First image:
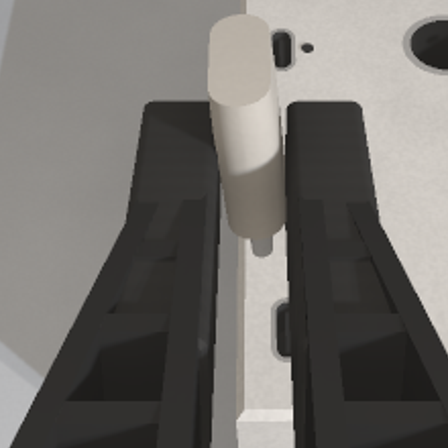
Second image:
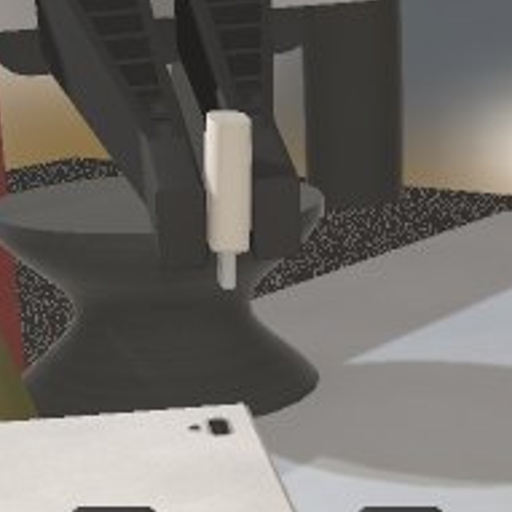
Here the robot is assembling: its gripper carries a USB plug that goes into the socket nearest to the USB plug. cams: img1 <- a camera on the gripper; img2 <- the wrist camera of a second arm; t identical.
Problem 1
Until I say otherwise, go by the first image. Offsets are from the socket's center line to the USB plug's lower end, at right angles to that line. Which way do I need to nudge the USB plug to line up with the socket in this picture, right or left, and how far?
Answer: Right, 2.7 mm
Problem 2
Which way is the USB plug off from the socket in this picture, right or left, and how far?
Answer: Left, 2.7 mm
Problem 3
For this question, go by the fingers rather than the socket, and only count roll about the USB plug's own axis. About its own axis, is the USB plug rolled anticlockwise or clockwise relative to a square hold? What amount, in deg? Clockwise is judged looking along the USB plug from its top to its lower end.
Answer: 0 degrees
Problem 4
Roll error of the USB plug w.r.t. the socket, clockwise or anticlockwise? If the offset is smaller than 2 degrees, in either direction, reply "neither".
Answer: neither
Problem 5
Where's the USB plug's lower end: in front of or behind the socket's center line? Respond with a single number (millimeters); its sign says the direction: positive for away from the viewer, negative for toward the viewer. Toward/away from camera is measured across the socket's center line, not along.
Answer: -2.6
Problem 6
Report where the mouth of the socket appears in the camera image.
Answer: [288, 329]
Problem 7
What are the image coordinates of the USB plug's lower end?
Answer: [262, 231]
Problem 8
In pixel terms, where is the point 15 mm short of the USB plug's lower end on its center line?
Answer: [251, 146]
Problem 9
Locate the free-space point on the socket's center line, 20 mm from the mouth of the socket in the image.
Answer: [285, 240]
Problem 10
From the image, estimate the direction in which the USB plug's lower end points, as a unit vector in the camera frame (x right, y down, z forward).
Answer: [0.09, 0.71, 0.70]
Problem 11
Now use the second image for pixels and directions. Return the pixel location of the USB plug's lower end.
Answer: [226, 283]
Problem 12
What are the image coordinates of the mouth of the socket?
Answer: [219, 426]
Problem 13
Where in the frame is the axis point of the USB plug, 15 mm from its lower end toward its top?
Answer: [227, 197]
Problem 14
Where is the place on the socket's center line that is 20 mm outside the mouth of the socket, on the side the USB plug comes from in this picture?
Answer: [214, 318]
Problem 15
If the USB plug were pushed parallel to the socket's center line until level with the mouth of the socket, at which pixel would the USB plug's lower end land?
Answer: [231, 421]
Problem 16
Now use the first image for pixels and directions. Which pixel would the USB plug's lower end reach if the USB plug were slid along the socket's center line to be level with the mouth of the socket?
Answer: [269, 346]
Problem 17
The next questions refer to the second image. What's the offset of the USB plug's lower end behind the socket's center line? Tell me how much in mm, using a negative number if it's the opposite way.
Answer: 3.0
